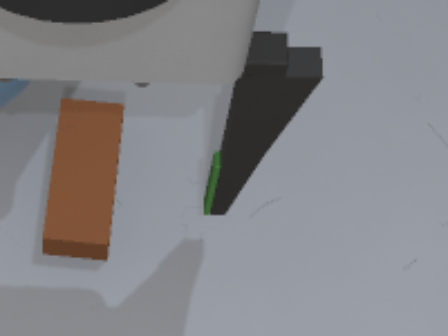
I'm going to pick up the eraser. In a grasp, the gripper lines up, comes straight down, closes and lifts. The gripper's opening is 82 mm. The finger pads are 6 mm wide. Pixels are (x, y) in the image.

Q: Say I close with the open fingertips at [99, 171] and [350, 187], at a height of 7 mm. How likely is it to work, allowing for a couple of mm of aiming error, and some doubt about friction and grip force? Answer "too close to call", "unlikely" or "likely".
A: unlikely
